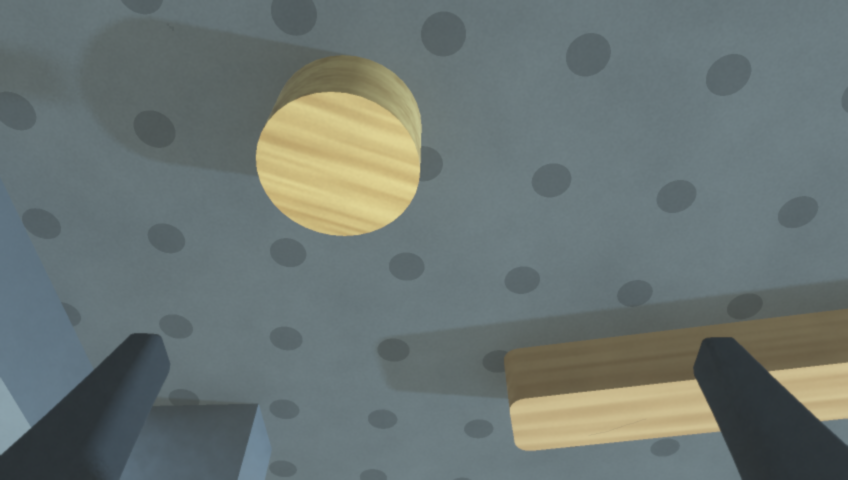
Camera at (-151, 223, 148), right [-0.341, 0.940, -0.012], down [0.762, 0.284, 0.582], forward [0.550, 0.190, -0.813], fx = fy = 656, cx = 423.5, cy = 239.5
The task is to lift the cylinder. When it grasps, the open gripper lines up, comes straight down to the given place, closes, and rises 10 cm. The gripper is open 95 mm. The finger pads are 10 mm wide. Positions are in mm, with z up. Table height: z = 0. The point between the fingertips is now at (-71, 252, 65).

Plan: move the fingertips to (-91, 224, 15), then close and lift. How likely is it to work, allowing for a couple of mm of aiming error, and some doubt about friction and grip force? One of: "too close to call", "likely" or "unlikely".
too close to call
